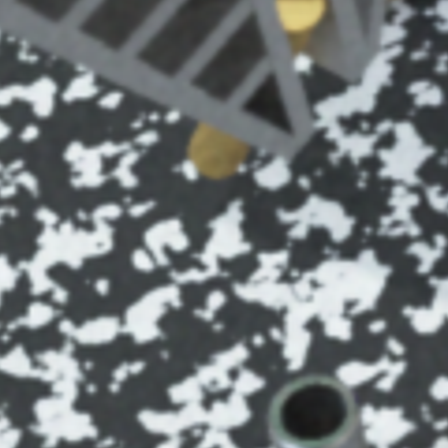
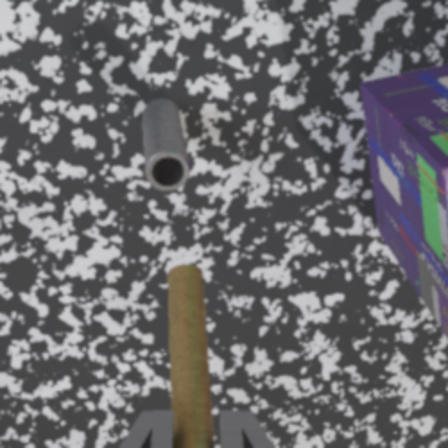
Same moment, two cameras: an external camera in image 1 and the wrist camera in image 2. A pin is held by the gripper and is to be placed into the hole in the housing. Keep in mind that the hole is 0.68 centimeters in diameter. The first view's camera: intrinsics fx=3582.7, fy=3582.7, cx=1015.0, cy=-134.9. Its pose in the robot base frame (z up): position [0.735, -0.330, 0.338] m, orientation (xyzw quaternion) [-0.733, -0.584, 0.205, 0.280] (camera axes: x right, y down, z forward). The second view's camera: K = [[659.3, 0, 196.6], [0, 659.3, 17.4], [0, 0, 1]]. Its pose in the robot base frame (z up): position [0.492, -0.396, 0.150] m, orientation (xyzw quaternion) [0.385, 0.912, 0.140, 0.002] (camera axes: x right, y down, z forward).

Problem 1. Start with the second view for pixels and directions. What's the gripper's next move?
Tilt the pin's back end 5° right and 24° to the near side, pivoting on its leading end. Shift the pin 0.6 mm left and 5.2 mm to the far side. Then push it straight in.
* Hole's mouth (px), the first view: (313, 412)
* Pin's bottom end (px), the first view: (216, 152)
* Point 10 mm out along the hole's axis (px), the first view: (301, 357)
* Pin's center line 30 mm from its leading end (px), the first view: (275, 34)
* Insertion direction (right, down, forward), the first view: [-0.03, 0.65, 0.76]
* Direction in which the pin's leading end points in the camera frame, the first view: [-0.36, 0.40, 0.84]
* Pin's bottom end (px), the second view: (185, 273)
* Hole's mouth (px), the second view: (168, 171)
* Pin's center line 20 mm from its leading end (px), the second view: (192, 428)
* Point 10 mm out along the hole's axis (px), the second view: (171, 197)
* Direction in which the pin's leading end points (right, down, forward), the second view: [-0.06, -0.63, 0.77]
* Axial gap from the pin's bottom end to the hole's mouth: 40.1 mm
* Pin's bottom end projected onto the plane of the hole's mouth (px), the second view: (168, 148)
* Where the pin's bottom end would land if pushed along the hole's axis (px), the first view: (273, 387)
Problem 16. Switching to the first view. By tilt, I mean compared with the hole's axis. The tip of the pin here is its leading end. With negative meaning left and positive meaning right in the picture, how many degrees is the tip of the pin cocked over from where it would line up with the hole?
-14°
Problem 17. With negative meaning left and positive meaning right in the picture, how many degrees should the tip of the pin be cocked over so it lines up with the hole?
14°
